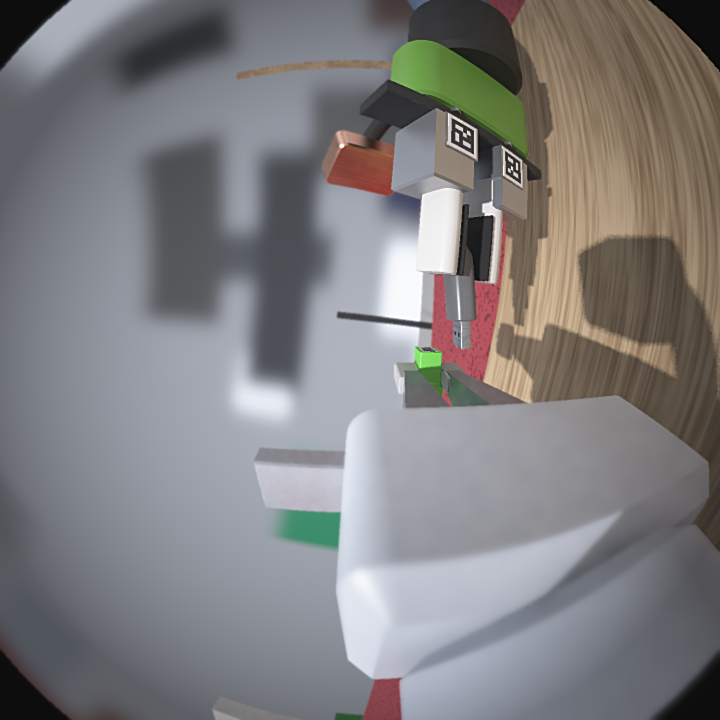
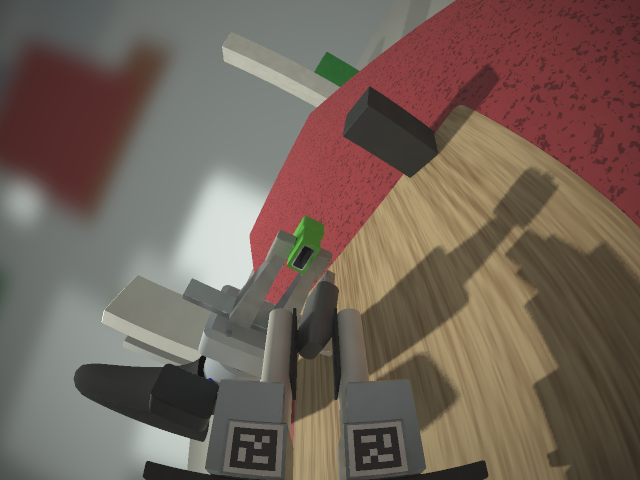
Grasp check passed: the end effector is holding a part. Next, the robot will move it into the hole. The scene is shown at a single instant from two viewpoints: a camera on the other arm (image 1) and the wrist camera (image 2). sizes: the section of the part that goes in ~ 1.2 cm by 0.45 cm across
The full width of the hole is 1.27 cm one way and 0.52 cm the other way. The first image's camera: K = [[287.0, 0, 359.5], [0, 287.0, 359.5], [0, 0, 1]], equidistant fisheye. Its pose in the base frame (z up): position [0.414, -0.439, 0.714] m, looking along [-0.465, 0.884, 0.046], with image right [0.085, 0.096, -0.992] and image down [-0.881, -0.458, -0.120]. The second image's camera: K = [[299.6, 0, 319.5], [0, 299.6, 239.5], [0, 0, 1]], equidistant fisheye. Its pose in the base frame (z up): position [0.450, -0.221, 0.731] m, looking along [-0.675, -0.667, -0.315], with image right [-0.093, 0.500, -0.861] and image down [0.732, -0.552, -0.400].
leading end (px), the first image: (462, 346)
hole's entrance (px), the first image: (427, 349)
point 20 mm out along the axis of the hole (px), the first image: (429, 304)
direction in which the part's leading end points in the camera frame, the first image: [0.09, 0.97, 0.21]
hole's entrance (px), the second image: (303, 257)
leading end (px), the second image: (325, 280)
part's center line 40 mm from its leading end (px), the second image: (312, 341)
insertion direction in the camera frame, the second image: [0.03, -0.50, 0.87]
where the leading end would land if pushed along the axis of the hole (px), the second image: (325, 277)
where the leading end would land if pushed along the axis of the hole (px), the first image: (461, 351)
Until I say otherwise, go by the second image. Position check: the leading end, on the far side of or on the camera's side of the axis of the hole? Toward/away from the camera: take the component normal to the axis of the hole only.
far side
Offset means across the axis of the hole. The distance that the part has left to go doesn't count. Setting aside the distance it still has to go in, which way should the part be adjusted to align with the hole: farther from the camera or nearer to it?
Nearer
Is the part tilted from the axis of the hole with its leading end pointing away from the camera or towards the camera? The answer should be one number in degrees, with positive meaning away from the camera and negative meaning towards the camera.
+0.7
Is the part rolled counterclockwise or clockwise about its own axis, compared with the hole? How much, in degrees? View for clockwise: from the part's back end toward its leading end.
counterclockwise, 0.6°
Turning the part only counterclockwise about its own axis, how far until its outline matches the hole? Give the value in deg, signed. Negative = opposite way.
-0.6
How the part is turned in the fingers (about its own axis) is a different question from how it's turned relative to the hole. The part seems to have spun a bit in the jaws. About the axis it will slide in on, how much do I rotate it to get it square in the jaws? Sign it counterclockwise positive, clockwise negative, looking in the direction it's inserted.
28.1°
